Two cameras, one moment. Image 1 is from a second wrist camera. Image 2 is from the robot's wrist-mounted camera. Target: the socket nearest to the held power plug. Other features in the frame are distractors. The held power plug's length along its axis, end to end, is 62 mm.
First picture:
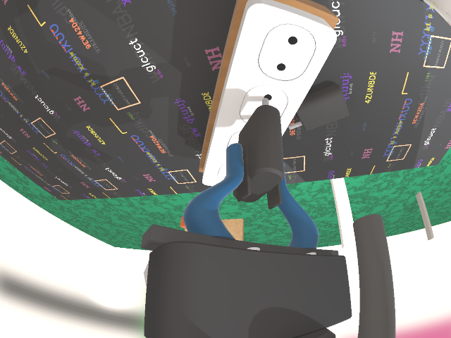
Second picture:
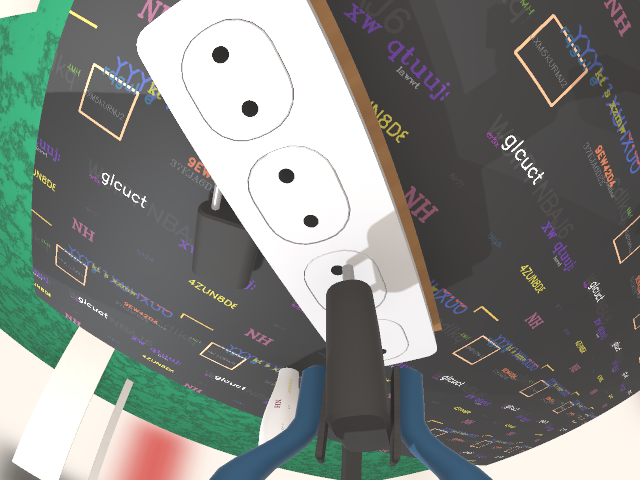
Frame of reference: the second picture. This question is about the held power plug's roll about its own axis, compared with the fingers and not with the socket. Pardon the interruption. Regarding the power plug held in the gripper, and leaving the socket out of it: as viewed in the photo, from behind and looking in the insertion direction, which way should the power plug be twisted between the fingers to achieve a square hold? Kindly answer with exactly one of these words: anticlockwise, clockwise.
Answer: clockwise
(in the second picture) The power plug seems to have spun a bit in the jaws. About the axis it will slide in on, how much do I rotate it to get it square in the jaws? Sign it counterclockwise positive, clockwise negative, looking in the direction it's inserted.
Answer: -9.9°
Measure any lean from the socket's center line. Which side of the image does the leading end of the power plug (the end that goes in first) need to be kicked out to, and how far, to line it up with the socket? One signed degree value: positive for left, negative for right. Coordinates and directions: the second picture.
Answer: -3.2°
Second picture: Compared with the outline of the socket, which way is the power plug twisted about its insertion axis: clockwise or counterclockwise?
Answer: It's twisted clockwise.
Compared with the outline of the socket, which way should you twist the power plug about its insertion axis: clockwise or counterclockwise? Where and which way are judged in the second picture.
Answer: Twist it counterclockwise.
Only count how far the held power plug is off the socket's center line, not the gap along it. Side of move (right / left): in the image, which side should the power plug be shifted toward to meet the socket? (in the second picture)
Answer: Left
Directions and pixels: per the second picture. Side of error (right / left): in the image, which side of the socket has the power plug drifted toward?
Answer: Right
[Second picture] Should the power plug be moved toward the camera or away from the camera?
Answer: away from the camera
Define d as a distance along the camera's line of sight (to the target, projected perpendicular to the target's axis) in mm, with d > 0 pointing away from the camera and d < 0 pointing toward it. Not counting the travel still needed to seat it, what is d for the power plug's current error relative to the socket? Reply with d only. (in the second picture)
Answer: -2.2
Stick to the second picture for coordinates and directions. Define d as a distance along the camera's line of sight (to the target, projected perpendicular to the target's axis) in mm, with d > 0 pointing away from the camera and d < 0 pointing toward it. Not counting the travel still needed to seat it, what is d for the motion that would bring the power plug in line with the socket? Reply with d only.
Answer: 2.2
